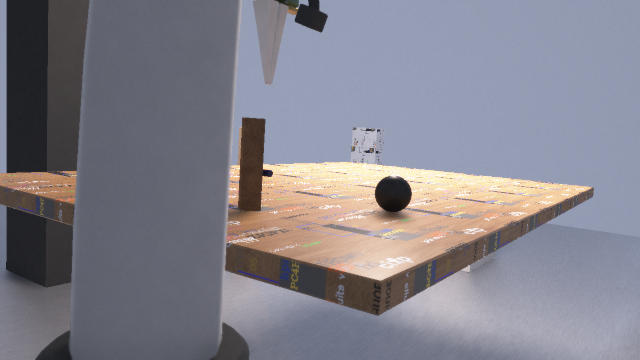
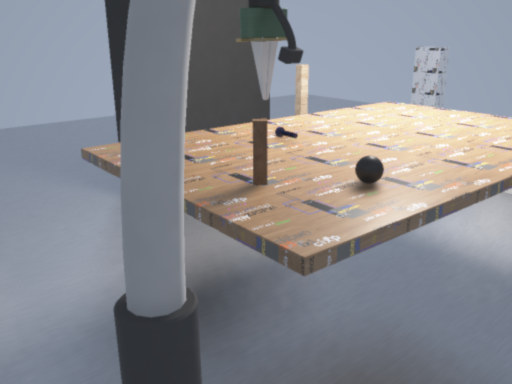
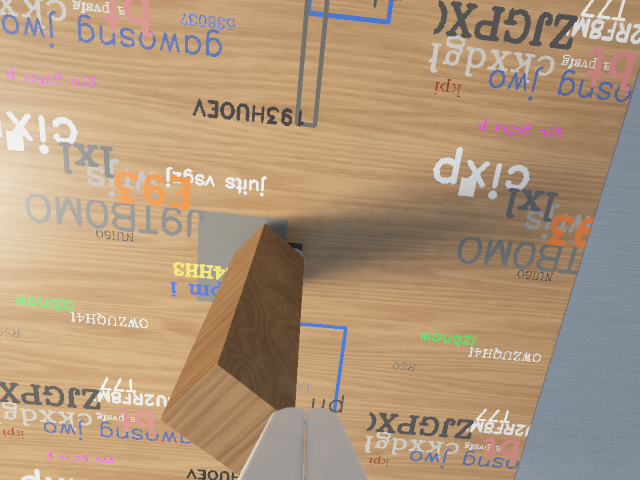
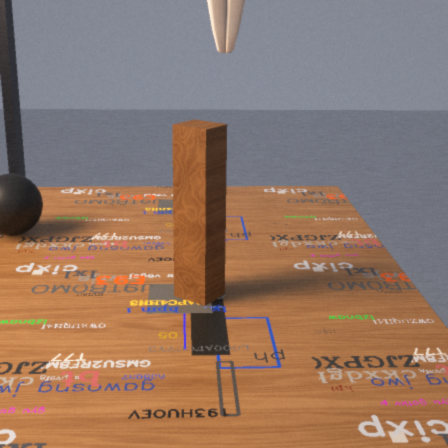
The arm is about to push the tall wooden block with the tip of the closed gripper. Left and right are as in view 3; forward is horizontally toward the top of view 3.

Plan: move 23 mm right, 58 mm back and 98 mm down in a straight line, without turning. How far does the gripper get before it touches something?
All the way
